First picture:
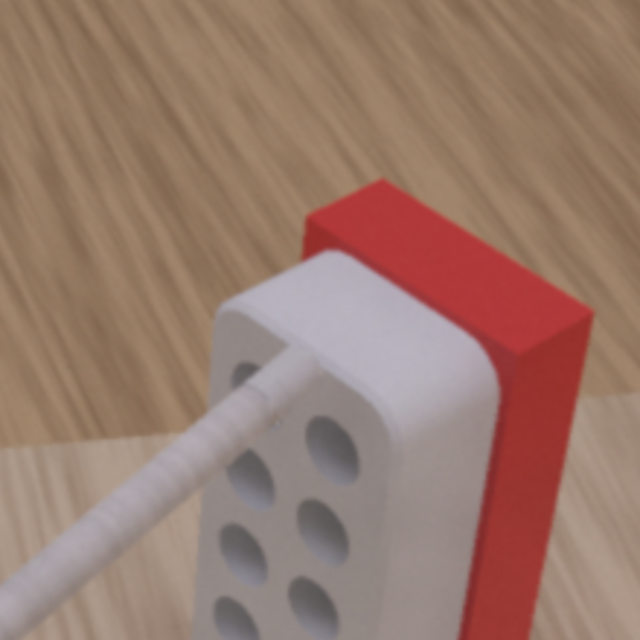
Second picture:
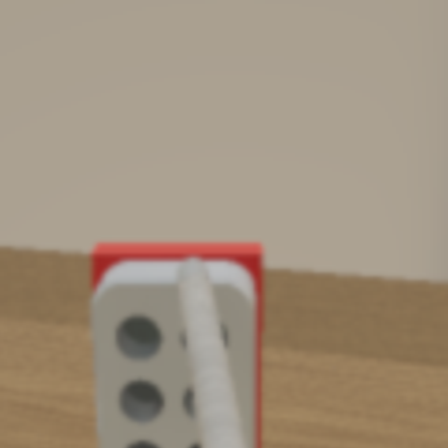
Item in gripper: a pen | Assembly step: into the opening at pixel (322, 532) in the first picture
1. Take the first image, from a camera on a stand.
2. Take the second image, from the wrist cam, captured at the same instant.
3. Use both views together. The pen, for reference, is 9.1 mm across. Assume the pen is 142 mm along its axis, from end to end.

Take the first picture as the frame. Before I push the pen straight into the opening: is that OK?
No. Swing the pen's back end 10° toward the top of the picture and 3° nearer to the camera, pivoting on its leading end. Move the pen 28.1 mm toward the bottom of the picture and 30.0 mm further from the camera. Then push it straight in.
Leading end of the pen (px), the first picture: [307, 364]
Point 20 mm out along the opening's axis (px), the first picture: [245, 578]
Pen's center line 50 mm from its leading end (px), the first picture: [112, 527]
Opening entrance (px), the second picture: [205, 401]
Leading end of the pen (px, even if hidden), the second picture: [192, 272]
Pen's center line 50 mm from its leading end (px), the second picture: [204, 343]
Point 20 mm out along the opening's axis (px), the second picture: [203, 423]
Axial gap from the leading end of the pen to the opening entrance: 5.8 mm
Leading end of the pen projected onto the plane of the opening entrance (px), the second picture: [193, 268]
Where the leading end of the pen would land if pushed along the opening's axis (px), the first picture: [330, 352]
